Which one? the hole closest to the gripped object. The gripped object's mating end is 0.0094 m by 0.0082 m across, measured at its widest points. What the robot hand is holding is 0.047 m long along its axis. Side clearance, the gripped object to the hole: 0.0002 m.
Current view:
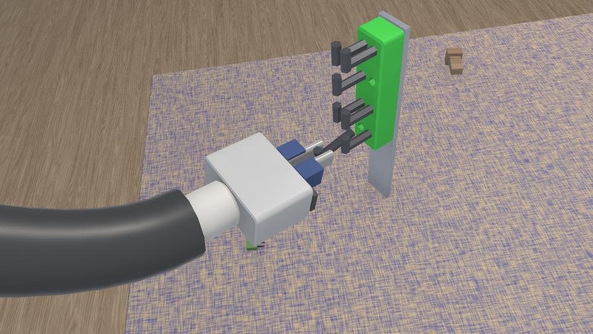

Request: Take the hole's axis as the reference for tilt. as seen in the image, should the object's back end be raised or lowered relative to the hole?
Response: it should be raised.
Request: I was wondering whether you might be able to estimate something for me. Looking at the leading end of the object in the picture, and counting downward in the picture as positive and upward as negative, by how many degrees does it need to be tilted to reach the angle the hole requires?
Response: +7°
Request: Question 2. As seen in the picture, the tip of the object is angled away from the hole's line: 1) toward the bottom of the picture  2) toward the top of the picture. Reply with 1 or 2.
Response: 2
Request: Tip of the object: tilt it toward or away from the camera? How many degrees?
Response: Away, 15°
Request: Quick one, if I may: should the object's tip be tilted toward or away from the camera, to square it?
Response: Away
